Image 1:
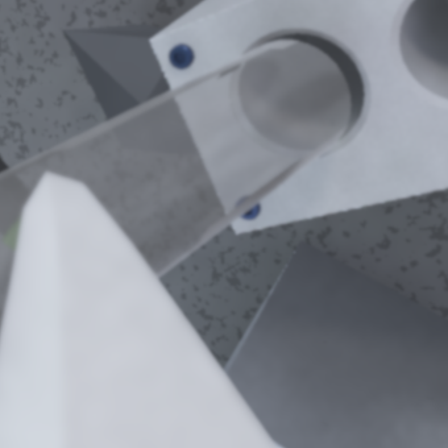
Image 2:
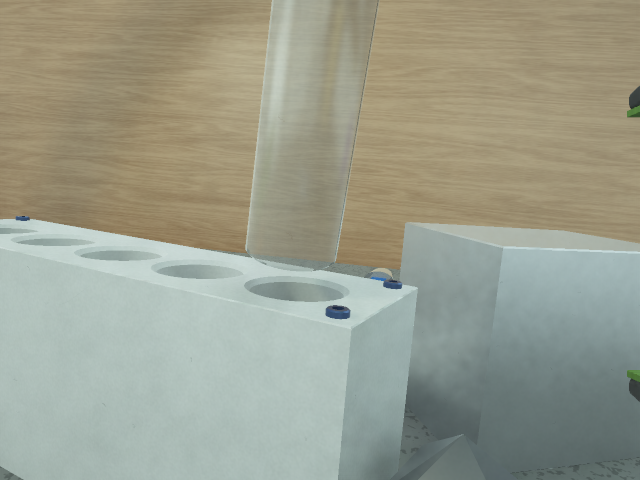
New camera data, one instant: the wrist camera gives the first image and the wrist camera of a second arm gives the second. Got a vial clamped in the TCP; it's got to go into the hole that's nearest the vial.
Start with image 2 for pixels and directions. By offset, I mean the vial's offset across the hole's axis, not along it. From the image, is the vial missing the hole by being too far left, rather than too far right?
Yes
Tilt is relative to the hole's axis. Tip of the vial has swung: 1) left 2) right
1
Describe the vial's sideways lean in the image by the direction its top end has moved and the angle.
Right, 4°
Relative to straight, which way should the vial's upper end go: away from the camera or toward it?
Its upper end should go away from the camera.
